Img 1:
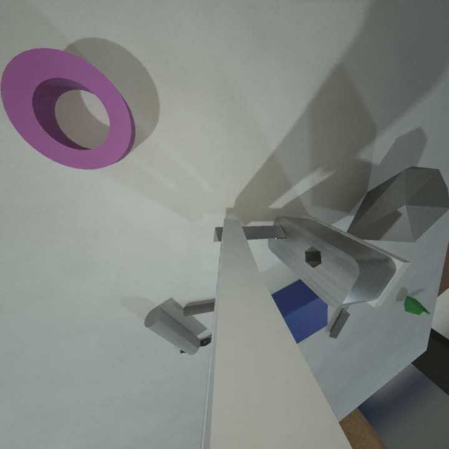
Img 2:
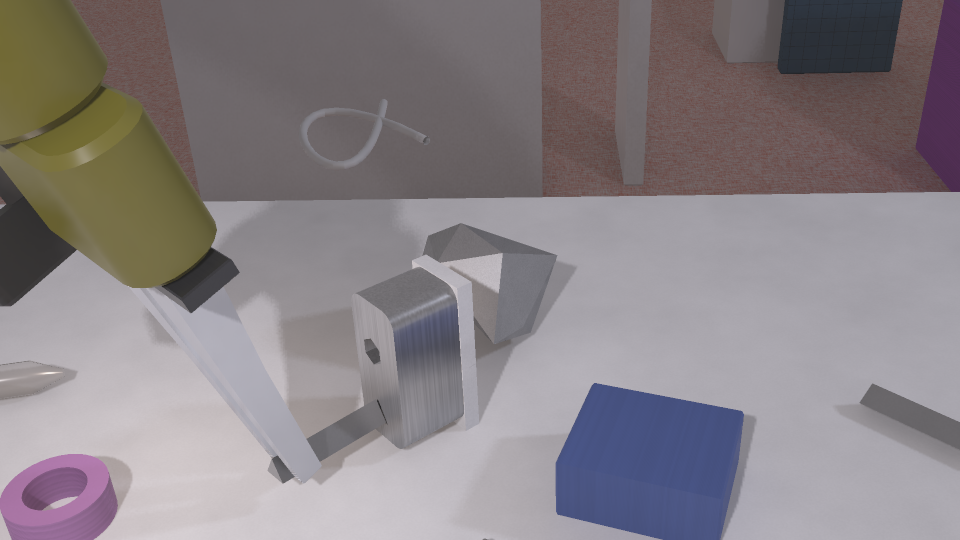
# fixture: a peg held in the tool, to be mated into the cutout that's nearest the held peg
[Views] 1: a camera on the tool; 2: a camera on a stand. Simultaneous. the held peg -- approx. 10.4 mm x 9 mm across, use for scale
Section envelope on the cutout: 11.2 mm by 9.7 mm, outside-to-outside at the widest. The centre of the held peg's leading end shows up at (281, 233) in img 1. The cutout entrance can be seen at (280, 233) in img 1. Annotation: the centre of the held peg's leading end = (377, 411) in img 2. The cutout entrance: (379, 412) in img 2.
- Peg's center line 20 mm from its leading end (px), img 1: (256, 234)
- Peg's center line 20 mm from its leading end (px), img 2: (337, 434)

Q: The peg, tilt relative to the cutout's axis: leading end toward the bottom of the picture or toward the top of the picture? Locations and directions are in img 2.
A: Up

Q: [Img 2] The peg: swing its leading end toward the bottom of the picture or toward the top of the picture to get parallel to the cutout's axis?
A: Down
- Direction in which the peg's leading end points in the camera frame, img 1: [0.94, -0.02, 0.35]
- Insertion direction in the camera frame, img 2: [0.78, -0.34, 0.53]
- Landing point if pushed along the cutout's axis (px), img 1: (281, 233)

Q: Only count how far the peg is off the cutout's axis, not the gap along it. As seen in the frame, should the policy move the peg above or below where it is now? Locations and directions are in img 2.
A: Below
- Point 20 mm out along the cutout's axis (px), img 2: (336, 434)
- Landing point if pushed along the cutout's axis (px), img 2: (378, 410)
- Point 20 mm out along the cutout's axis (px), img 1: (257, 232)

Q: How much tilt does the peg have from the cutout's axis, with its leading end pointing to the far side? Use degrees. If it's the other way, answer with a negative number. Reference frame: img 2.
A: 4

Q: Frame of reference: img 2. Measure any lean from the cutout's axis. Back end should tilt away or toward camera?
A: away
